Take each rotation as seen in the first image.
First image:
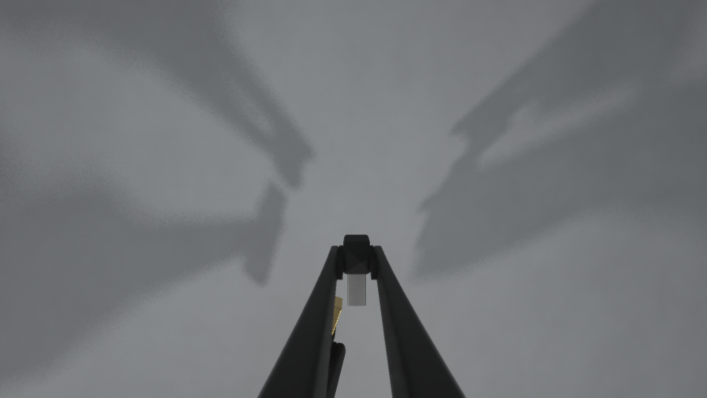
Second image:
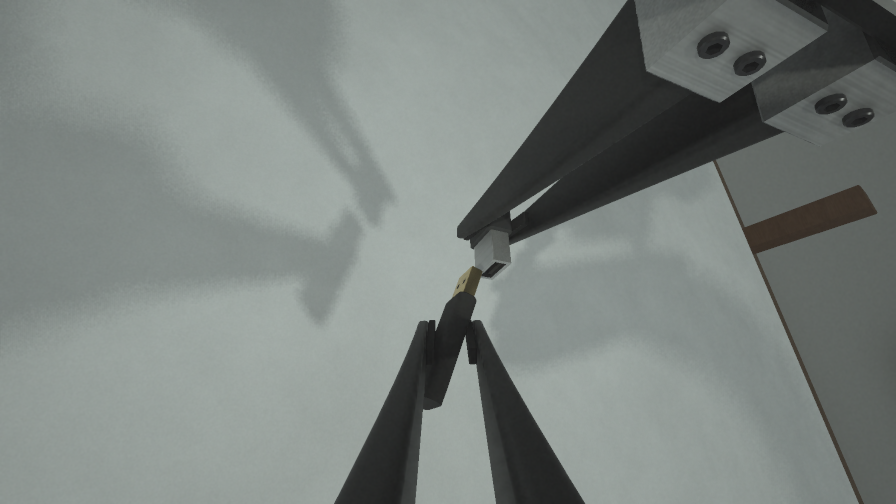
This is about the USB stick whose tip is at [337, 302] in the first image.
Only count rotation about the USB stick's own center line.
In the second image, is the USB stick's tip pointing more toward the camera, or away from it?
away
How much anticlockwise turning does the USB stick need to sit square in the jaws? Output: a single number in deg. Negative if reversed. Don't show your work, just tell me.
-23.8
